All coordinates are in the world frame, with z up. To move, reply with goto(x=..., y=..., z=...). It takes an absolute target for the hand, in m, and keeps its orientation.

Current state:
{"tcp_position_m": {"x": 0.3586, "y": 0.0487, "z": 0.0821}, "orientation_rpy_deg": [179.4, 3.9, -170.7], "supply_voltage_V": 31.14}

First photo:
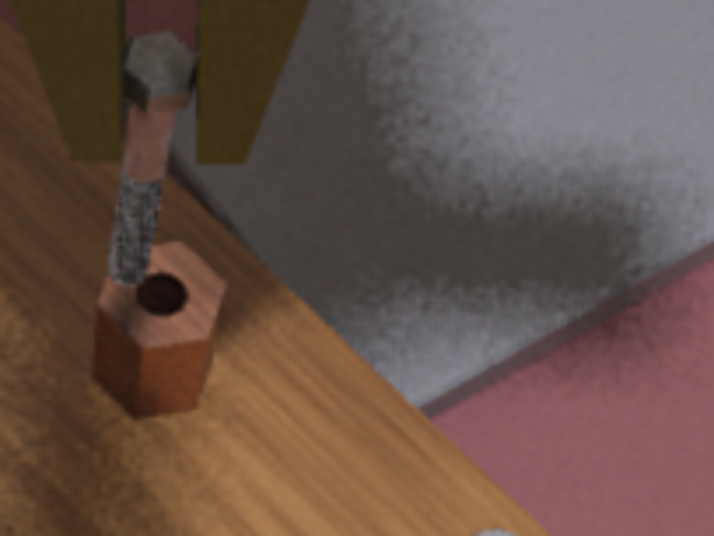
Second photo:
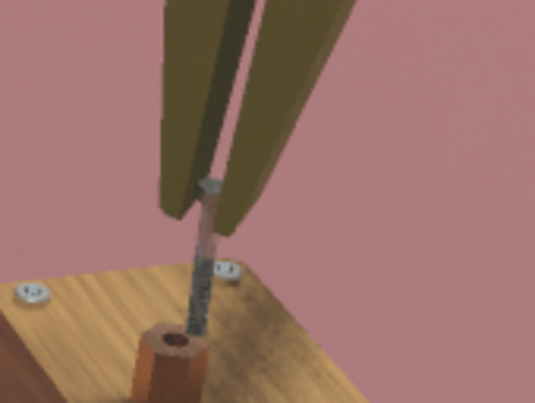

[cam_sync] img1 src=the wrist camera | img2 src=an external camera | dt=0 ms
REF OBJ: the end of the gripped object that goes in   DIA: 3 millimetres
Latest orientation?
[179.4, 3.9, -170.7]
